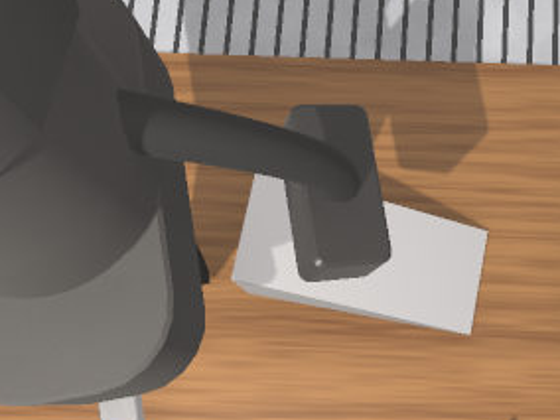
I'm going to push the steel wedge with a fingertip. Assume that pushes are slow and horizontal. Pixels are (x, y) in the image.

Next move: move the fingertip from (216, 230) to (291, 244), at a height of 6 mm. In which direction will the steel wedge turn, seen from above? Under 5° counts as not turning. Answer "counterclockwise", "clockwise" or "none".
none

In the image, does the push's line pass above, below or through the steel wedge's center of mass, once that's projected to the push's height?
Through it

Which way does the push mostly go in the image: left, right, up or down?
right
